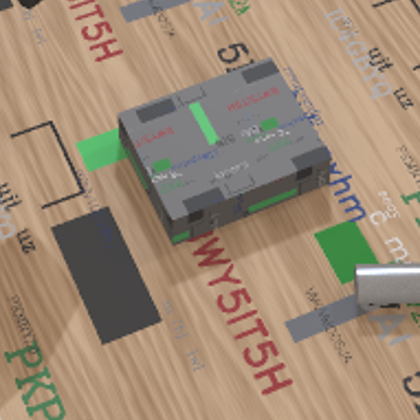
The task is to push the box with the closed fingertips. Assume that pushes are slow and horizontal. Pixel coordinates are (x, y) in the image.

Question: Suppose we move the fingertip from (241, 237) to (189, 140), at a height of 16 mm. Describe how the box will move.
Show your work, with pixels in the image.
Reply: In the image, it goes mostly up.
The center of mass is at (223, 148). Projected to the push's height, it's at (223, 141).
The push's line passes left of the center of mass.
Pushing up, left of the center of mass, turns it clockwise.
Answer: It slides, and turns clockwise by about 35° (seen from above).
